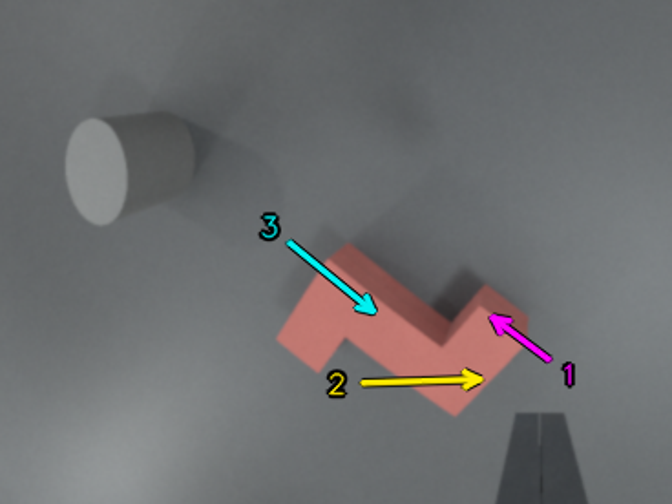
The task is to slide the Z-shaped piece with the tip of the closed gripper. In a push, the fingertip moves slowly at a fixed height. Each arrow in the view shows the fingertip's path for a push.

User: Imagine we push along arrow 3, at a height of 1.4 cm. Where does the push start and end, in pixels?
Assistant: From (289, 242) to (373, 311)

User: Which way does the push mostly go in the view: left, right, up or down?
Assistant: right

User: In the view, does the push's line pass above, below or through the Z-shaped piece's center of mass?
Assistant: Through it

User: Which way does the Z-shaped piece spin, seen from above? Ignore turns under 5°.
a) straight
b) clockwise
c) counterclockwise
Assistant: a
